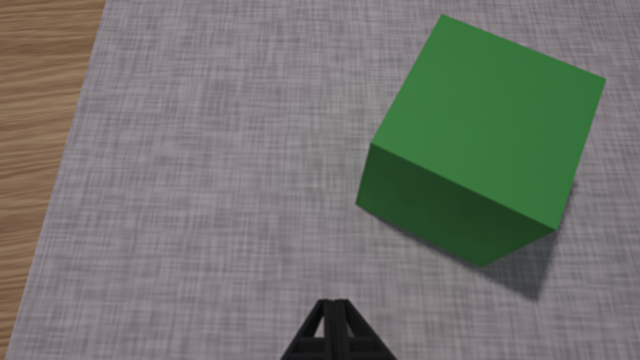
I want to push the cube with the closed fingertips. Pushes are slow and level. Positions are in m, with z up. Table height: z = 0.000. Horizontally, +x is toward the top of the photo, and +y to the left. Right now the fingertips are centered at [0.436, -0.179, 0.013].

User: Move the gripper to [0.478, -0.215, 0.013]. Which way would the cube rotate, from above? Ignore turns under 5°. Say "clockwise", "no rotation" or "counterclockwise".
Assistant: no rotation

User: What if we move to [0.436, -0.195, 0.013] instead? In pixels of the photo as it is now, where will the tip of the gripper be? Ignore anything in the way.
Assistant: [382, 307]
